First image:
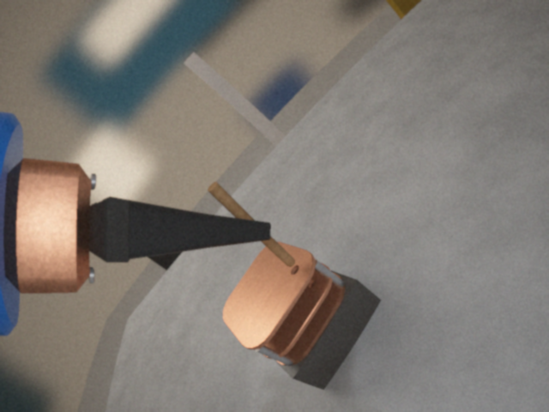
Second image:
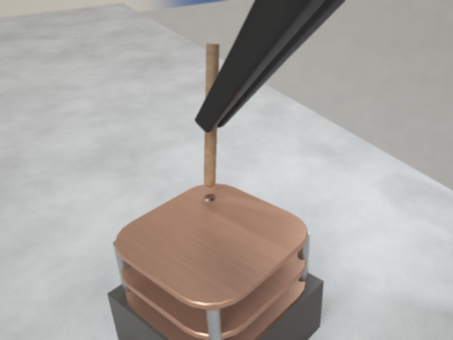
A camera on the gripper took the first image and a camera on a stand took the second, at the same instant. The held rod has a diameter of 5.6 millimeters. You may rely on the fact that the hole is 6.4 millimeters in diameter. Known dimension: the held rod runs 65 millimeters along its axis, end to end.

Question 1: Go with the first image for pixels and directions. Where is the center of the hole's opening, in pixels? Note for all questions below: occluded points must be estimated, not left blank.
(294, 270)
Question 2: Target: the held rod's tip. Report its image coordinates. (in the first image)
(292, 264)
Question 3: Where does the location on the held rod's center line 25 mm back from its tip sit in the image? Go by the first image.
(265, 238)
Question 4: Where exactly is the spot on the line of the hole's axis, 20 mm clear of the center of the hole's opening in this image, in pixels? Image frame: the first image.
(269, 251)
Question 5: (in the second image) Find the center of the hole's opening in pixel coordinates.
(210, 197)
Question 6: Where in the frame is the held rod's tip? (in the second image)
(209, 187)
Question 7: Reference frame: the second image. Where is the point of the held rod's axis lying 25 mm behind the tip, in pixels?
(210, 135)
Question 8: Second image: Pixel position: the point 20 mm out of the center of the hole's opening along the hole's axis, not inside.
(207, 159)
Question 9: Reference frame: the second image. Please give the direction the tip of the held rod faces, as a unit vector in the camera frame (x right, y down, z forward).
[-0.04, 0.94, 0.35]
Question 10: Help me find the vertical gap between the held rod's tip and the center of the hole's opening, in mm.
4.3 mm
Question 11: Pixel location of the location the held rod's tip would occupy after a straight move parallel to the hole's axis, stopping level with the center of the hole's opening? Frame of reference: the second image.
(210, 194)
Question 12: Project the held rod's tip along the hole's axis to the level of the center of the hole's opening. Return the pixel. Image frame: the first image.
(297, 268)
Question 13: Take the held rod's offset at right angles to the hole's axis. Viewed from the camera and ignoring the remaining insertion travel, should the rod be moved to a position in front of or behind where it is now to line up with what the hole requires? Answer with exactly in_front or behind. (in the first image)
behind
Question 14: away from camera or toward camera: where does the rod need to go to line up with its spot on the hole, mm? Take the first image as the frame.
away from camera, 1.4 mm
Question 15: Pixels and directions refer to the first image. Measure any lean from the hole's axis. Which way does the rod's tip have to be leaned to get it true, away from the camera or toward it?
Toward
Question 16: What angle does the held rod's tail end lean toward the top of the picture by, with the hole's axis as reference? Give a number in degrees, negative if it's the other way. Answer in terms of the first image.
5
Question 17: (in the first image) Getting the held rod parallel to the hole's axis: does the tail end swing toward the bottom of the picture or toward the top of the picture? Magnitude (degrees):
down, 5°
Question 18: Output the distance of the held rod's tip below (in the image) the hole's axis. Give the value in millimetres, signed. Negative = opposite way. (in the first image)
-1.9
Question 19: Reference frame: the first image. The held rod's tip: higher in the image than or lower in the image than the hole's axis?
higher
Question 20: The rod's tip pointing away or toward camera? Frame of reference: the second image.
toward
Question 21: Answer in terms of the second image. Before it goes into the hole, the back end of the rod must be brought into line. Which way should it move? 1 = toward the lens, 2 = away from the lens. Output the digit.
1
